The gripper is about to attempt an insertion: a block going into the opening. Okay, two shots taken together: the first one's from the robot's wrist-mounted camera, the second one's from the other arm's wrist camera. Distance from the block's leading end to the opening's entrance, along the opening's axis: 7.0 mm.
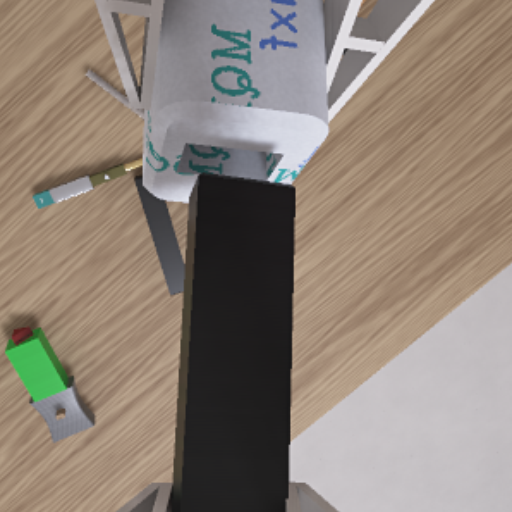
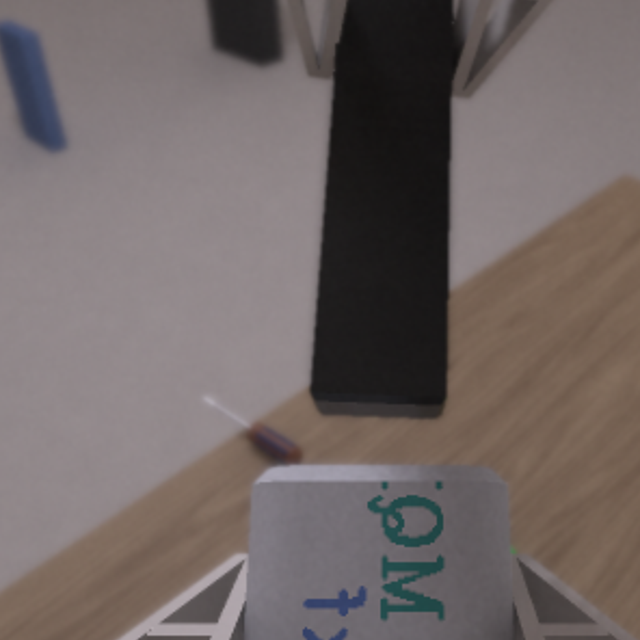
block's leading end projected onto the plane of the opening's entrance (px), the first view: (240, 147)
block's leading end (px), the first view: (241, 187)

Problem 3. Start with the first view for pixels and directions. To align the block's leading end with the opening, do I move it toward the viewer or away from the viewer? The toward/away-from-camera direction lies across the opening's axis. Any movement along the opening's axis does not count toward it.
away

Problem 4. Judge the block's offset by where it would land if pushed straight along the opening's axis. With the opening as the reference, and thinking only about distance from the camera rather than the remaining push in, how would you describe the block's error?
Closer to the camera than the target
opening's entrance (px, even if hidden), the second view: (384, 477)
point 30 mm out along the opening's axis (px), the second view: (386, 244)
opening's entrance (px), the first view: (228, 163)
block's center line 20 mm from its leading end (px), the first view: (236, 310)

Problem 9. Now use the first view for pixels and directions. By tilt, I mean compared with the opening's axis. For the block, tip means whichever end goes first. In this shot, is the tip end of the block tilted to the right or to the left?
It's tilted to the right.

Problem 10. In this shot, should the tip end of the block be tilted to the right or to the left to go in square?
It should be tilted to the left.
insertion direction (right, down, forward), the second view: [0.00, 0.95, -0.30]

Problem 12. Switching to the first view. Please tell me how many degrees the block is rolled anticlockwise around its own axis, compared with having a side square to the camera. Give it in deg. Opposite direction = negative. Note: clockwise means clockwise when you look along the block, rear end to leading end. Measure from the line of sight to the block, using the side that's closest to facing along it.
-13
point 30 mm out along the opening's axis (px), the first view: (229, 336)

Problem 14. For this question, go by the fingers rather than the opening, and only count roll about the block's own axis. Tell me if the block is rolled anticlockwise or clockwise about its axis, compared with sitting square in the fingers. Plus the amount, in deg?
13 degrees clockwise
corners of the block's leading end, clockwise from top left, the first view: (203, 172), (289, 184), (275, 201), (194, 191)
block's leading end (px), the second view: (378, 410)

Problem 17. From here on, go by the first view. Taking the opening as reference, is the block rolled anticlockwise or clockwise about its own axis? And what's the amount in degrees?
0 degrees
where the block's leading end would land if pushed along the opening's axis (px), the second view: (378, 472)

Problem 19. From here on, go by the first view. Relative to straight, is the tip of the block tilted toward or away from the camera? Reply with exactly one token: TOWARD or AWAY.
TOWARD
